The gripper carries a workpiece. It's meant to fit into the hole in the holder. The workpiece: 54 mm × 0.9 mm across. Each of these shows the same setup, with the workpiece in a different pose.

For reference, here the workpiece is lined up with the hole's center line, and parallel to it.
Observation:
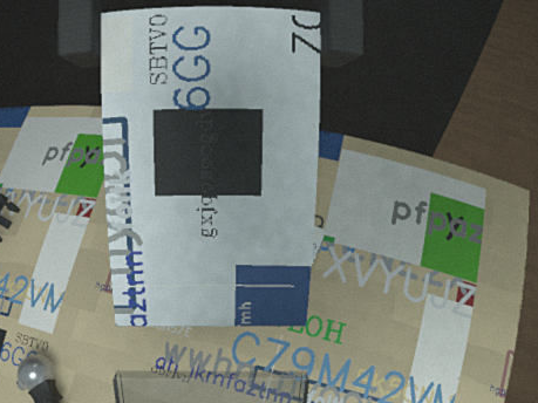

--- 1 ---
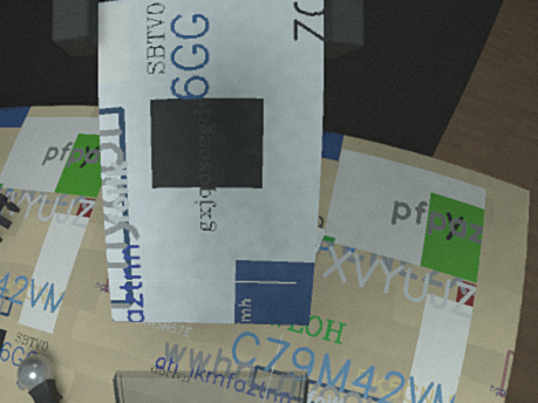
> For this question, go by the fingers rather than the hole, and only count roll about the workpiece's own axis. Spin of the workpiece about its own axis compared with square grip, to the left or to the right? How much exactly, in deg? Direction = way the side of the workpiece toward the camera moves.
8.0° left
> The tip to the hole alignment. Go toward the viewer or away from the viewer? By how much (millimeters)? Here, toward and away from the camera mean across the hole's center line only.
3.4 mm away
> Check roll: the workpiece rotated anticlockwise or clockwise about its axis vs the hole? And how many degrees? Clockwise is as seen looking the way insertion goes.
2.9° clockwise

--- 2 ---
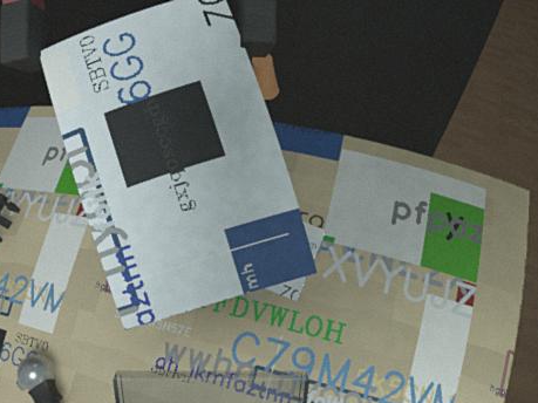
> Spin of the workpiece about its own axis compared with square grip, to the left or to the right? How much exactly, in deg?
1.9° left
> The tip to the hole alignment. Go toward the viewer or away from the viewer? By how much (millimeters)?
3.6 mm away
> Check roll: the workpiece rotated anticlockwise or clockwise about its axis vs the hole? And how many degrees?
0.0°

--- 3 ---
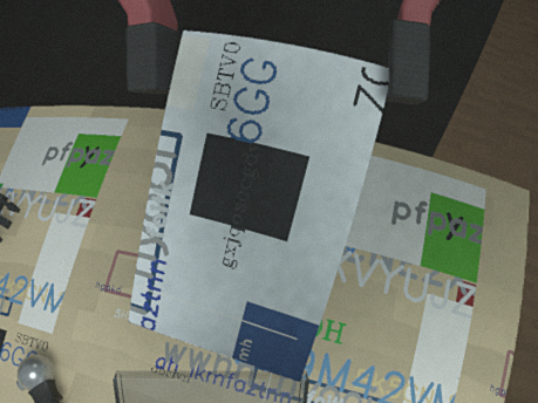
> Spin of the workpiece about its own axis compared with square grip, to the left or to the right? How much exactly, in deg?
0.3° right
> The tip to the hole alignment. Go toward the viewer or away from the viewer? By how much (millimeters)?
0.3 mm away
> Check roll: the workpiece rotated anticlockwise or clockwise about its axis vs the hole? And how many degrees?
19.0° clockwise

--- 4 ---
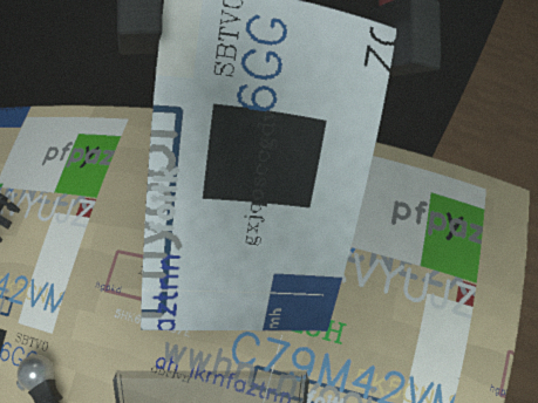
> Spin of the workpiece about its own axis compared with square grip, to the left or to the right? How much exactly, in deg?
0.4° left
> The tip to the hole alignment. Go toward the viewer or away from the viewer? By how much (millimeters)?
2.0 mm away
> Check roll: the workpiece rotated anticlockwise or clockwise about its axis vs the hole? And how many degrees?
10.4° anticlockwise

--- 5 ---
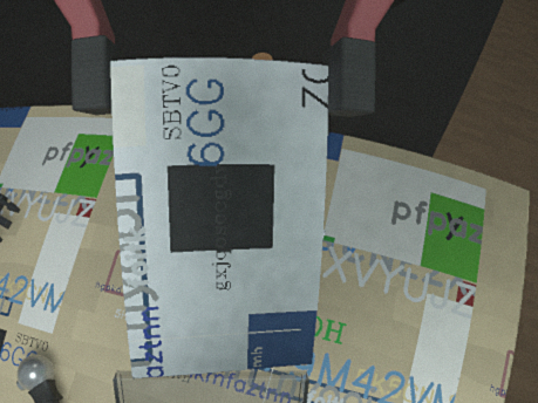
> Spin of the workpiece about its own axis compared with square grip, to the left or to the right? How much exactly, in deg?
9.0° right
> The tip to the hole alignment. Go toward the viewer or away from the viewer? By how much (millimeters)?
0.5 mm away
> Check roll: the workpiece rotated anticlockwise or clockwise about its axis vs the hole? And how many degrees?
8.2° anticlockwise

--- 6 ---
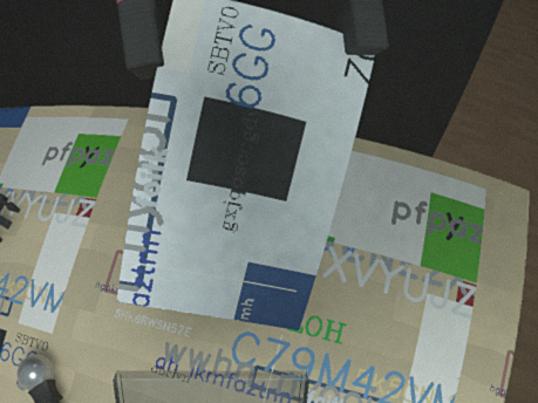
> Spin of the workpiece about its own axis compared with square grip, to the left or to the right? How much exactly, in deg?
5.7° right
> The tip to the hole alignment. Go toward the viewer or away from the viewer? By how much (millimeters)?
3.1 mm toward
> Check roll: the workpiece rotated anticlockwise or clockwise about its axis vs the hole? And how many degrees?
5.7° anticlockwise

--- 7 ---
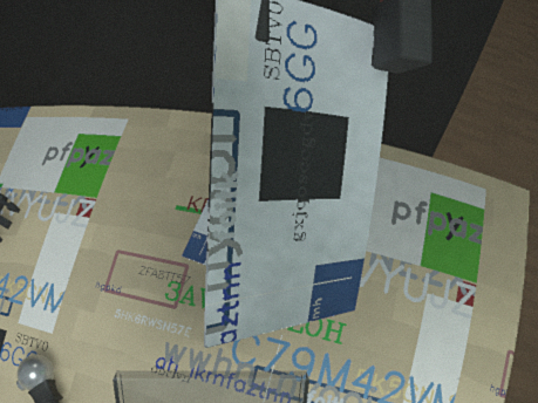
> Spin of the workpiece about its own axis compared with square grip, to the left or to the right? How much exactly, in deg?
29.6° right
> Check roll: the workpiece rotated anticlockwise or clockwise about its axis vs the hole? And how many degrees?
29.6° anticlockwise
